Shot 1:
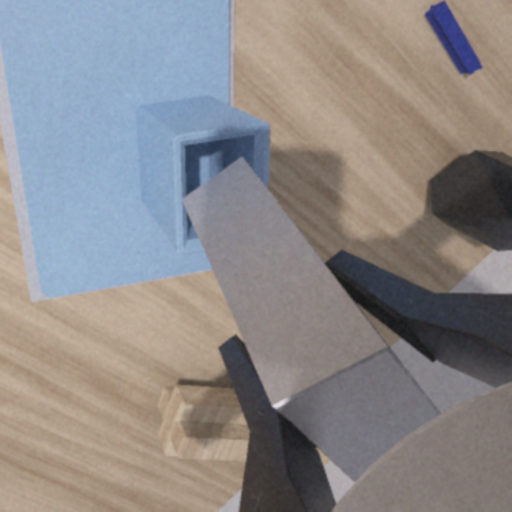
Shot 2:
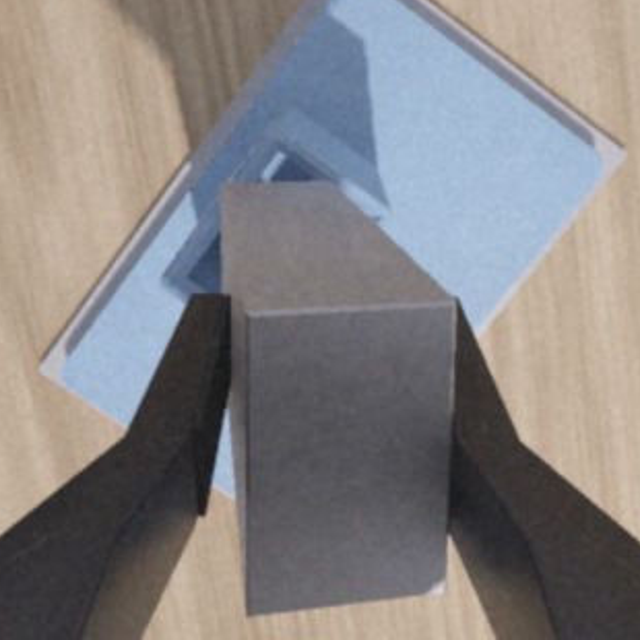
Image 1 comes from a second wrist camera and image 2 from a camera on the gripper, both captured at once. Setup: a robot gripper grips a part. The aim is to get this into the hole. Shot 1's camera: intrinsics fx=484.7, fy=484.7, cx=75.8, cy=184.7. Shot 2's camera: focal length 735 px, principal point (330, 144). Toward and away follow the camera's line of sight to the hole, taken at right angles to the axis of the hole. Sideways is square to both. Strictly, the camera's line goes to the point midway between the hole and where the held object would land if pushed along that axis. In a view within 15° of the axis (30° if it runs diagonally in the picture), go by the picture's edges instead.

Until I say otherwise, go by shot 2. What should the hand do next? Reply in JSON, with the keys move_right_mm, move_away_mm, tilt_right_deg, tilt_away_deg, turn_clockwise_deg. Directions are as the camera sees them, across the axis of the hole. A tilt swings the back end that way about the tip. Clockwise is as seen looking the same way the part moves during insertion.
{"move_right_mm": -0.7, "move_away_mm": 1.3, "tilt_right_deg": -9, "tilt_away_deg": 4, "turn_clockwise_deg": 36}
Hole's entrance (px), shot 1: (222, 191)
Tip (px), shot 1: (239, 211)
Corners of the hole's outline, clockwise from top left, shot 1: (187, 147), (258, 136), (255, 232), (189, 243)
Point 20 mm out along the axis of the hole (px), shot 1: (256, 220)
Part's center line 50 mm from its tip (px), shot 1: (330, 358)
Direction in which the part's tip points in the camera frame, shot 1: [-0.03, -0.49, 0.87]
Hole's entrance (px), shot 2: (275, 249)
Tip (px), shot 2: (276, 262)
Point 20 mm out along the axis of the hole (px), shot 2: (266, 287)
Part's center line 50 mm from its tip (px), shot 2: (326, 395)
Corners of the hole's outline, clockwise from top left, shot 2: (278, 153), (368, 218), (272, 342), (183, 280)
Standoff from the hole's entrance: 11.2 mm
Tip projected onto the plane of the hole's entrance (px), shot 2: (280, 243)
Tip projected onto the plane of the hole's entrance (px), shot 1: (222, 196)
